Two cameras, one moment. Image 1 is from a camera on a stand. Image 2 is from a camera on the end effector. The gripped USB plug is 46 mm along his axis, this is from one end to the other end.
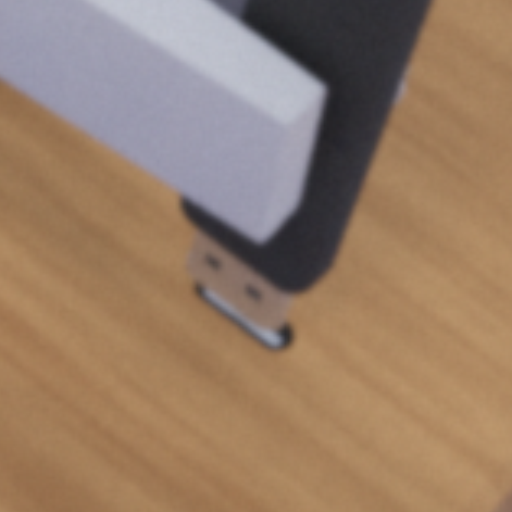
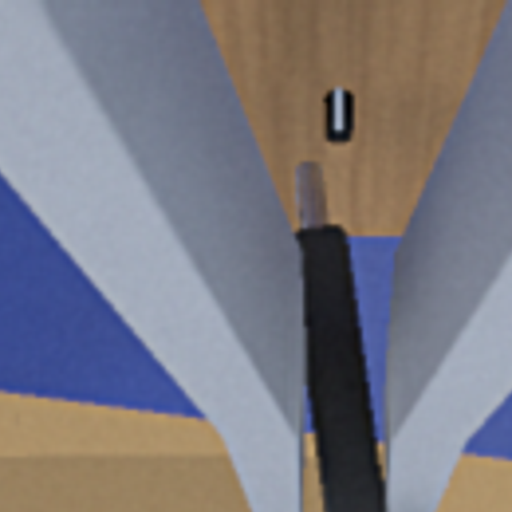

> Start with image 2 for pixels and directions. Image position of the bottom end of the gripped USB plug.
(308, 184)

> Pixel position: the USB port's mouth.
(338, 117)

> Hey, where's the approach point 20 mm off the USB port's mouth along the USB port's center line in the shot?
(341, 323)

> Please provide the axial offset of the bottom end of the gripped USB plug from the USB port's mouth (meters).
0.0064

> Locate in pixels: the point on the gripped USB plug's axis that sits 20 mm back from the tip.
(337, 390)

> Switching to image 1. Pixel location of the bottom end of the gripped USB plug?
(234, 294)

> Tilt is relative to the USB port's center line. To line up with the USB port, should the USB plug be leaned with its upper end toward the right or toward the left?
Its upper end should be leaned toward the left.

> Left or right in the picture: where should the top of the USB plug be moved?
Left

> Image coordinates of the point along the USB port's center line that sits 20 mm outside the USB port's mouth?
(282, 165)

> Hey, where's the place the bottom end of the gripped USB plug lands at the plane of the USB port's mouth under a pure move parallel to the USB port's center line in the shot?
(222, 339)

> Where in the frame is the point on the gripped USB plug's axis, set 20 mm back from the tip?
(294, 125)

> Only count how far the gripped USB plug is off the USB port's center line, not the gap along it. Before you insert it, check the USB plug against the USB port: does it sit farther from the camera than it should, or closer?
Closer

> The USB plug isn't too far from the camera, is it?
No, it isn't.

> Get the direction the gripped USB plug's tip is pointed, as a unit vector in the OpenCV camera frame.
[-0.15, 0.61, 0.78]

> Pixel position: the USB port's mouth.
(244, 310)

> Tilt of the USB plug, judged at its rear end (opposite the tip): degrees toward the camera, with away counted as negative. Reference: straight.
-6°

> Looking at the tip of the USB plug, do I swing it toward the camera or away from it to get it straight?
Away

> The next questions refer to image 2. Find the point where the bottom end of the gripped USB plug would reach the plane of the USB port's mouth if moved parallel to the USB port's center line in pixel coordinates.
(307, 119)

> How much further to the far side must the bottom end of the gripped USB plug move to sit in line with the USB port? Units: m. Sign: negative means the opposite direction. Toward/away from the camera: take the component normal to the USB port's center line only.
-0.0003
